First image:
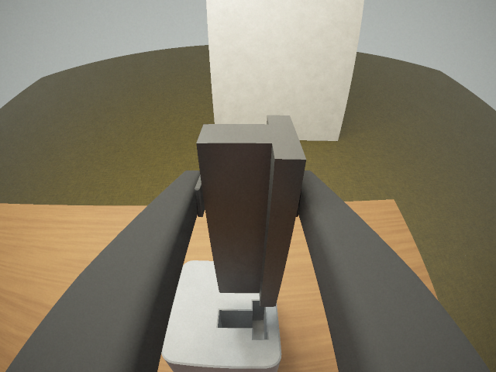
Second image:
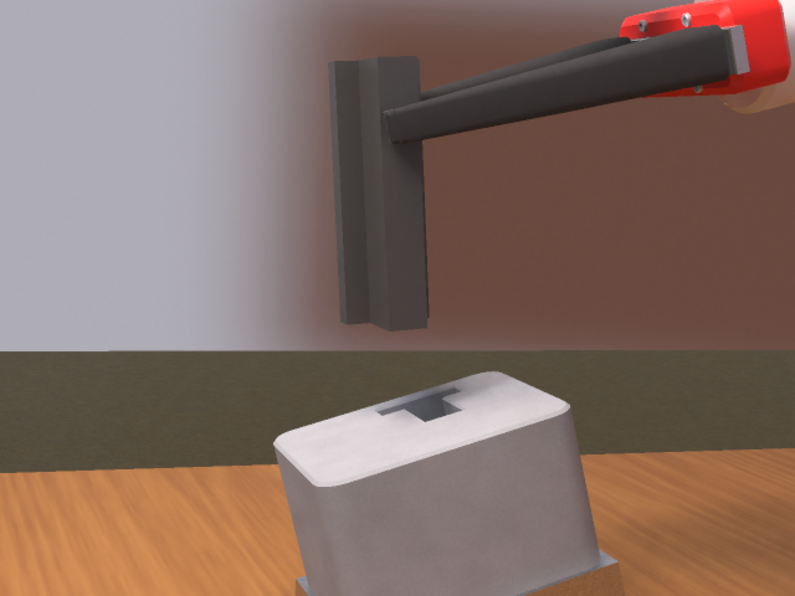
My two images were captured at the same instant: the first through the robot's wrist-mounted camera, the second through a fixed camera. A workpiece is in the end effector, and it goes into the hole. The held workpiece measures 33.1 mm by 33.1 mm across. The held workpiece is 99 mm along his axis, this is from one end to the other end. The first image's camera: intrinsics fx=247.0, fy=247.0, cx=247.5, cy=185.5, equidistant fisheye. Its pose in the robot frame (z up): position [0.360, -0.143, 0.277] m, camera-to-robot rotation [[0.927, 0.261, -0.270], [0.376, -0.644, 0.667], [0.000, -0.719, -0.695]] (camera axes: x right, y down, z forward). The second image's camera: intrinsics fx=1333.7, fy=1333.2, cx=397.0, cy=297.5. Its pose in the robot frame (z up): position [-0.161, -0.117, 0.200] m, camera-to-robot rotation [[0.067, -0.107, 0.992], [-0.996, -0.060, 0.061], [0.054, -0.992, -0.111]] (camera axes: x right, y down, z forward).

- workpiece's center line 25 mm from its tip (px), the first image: (247, 260)

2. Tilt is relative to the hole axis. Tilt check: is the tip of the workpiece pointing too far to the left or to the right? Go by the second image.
left

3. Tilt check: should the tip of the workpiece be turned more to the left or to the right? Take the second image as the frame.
right
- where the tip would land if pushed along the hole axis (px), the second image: (413, 408)
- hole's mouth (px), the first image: (242, 318)
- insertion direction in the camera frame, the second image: [0.21, 0.96, 0.19]
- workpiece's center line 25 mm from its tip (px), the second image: (391, 257)
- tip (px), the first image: (246, 282)
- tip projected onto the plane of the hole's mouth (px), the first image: (247, 312)

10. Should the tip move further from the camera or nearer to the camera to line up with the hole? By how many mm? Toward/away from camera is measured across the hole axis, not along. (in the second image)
2 mm nearer

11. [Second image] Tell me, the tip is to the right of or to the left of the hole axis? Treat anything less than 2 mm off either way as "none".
left

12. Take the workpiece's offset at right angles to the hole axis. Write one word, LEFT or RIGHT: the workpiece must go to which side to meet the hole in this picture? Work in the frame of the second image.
RIGHT
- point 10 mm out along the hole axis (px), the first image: (242, 311)
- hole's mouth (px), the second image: (429, 406)
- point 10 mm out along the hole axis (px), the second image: (424, 381)
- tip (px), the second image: (394, 323)
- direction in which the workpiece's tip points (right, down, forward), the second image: [0.04, 0.99, 0.13]

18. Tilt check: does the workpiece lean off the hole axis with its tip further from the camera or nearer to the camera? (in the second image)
nearer

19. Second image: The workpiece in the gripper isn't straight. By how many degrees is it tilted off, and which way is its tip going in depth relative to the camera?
3°, tip toward the camera

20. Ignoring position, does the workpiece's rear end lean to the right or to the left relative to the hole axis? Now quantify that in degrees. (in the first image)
0°

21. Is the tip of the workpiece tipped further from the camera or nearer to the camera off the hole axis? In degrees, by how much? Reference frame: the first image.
11° further

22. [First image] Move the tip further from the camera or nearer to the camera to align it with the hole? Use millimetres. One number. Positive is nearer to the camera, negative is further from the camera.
5
